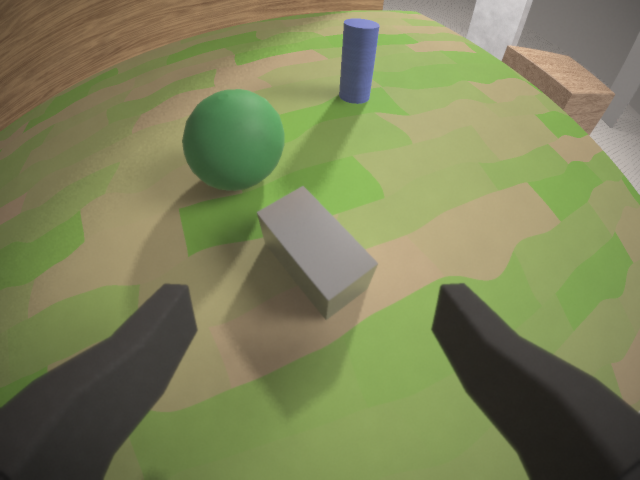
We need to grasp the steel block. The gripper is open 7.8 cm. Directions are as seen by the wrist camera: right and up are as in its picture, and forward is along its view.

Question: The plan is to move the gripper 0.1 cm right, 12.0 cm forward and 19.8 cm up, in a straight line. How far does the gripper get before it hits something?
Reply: About 7.6 cm

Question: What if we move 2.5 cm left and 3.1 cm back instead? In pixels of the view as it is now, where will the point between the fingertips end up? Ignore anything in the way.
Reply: [194, 342]

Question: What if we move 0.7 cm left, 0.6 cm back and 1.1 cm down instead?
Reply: [289, 353]

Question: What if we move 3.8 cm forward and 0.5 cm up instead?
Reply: [316, 279]

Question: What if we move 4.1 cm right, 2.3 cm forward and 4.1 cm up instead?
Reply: [420, 192]
